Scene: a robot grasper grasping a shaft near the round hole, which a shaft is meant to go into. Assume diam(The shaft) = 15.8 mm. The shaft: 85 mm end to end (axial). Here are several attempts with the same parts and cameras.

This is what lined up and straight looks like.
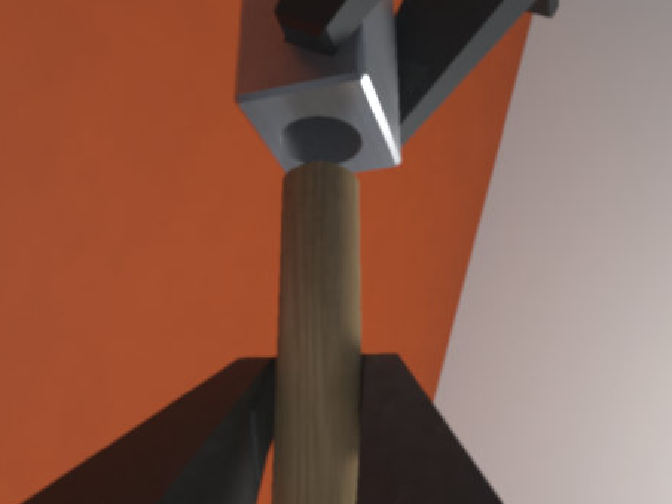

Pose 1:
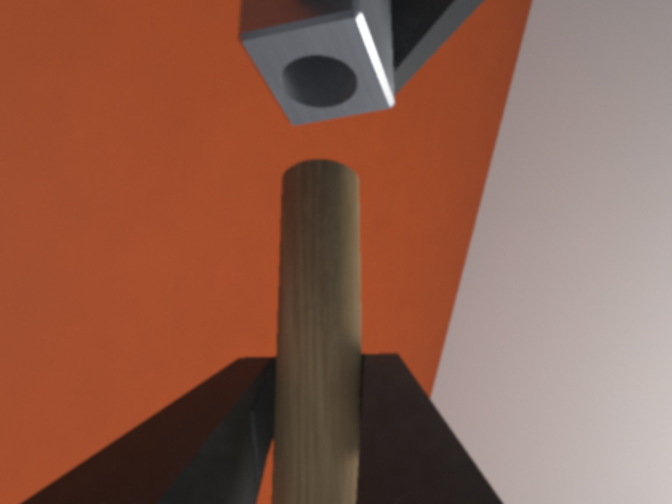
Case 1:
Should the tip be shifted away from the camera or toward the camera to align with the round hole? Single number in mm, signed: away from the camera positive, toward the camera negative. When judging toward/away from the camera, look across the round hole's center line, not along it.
4.3
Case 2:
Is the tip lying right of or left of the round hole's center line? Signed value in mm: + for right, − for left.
0.6
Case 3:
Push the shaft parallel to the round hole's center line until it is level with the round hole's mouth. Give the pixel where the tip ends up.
(321, 69)
